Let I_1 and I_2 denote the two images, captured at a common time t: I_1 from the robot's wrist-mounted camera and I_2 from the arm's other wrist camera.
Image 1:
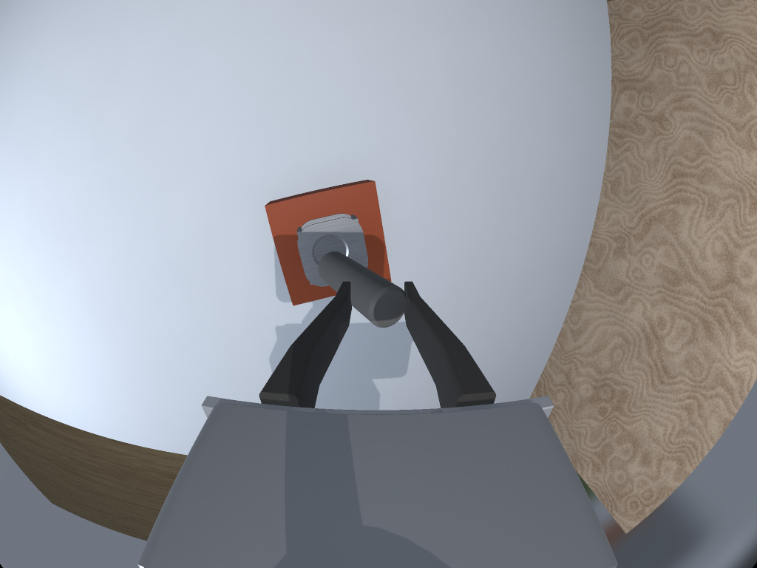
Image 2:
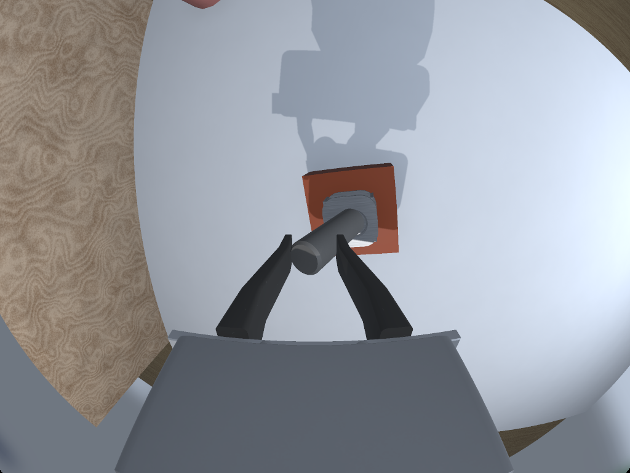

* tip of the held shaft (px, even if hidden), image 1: (332, 266)
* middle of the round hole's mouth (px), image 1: (330, 252)
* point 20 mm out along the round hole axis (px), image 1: (332, 259)
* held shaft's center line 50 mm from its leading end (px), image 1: (361, 287)
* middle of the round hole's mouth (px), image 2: (352, 223)
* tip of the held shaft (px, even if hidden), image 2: (352, 220)
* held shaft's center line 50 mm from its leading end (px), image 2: (327, 240)
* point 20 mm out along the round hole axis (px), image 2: (351, 231)
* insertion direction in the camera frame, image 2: [0.22, -0.38, 0.90]
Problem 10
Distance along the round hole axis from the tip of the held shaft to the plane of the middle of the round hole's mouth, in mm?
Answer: Can't tell exactly from this far: roughly 0 to 19 mm. A closer look would settle it.
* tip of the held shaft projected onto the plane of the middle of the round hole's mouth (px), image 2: (353, 216)
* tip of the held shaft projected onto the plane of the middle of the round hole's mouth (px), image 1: (331, 261)
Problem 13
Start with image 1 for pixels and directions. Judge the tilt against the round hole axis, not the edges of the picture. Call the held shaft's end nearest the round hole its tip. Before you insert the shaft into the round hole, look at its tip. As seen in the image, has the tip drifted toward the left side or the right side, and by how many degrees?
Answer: The left side, 17.0 degrees
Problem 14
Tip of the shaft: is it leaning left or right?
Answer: Left.
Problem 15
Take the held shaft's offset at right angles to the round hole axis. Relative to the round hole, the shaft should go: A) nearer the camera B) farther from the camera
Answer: A
